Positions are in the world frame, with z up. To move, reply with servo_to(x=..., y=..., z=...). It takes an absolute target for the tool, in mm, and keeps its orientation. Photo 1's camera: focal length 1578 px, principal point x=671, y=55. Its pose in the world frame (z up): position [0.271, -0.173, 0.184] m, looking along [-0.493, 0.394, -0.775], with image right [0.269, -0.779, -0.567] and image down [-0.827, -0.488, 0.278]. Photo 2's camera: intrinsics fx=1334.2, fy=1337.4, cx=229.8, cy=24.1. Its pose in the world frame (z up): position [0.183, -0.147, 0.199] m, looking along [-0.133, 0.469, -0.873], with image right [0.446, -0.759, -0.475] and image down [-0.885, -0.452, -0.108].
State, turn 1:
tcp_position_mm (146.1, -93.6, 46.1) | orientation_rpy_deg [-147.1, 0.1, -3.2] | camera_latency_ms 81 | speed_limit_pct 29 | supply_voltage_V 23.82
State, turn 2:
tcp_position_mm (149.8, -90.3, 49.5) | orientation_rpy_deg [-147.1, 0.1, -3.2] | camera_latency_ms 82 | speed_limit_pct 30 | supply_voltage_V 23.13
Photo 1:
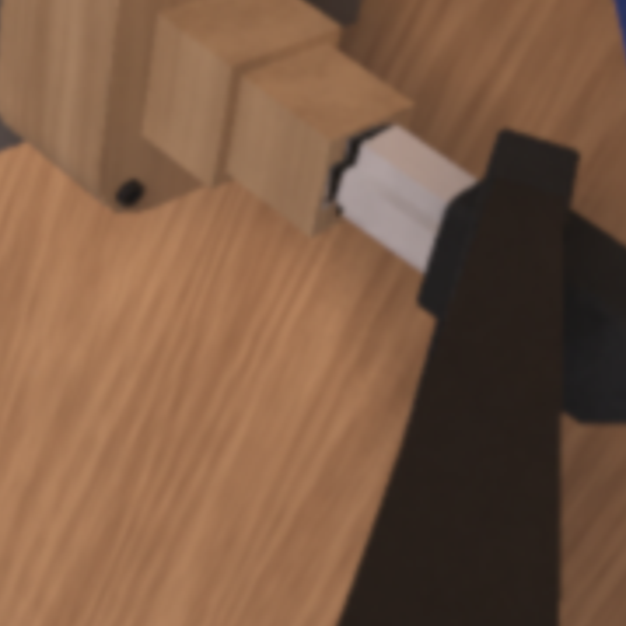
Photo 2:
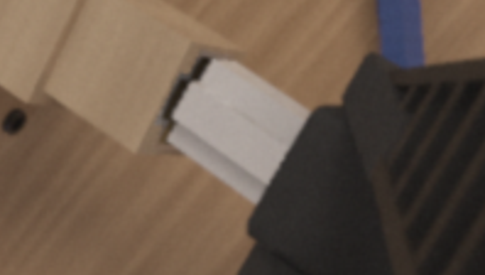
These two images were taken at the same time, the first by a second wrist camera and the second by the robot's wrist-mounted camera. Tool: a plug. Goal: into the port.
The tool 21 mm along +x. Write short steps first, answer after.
Now at (149.8, -90.3, 49.5)
Move by (21.0, 0.0, 0.0)
x: 149.8 + 21.0 = 170.8
y: -90.3 + 0.0 = -90.3
z: 49.5 + 0.0 = 49.5
So: servo_to(x=170.8, y=-90.3, z=49.5)
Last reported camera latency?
82 ms
